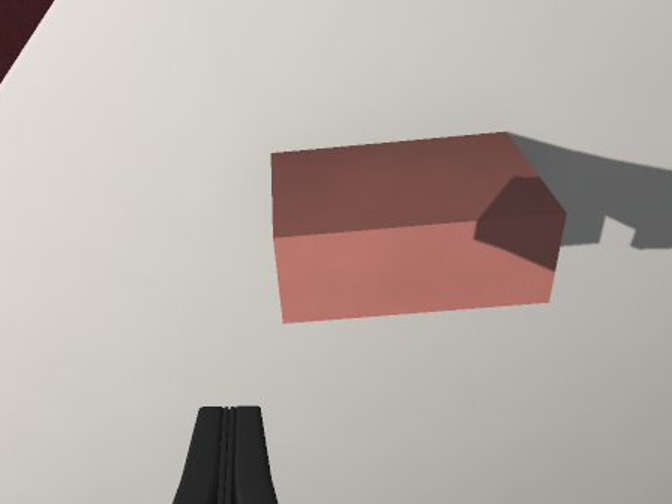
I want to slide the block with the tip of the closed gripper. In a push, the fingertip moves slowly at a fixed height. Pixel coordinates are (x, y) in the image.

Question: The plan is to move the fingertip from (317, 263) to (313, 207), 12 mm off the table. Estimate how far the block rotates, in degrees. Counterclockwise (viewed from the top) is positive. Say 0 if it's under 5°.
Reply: -23
